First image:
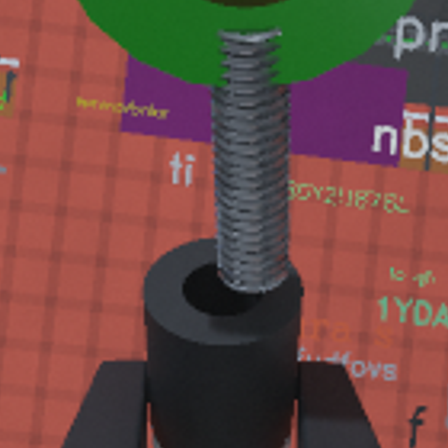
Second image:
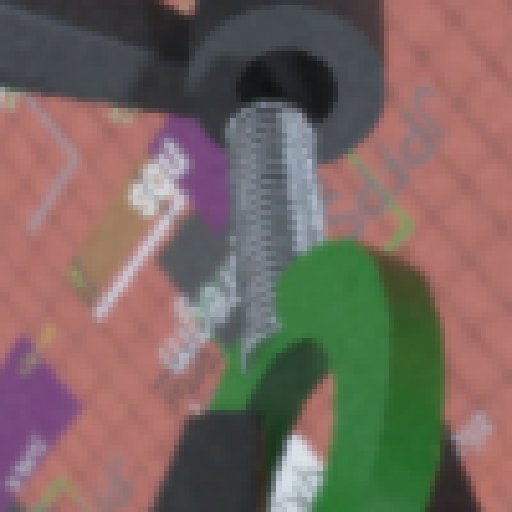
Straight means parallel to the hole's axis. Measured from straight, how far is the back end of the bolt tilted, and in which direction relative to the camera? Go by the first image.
4°, away from the camera
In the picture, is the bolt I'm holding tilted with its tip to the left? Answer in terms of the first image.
No
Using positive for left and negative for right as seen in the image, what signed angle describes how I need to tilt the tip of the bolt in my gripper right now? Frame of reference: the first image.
2°
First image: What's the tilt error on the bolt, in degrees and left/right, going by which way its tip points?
2° right
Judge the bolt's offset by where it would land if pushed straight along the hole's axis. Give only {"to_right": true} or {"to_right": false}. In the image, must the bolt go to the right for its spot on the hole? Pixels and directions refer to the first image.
{"to_right": false}
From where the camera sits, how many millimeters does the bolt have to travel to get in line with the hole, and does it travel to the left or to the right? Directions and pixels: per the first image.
3.3 mm, to the left
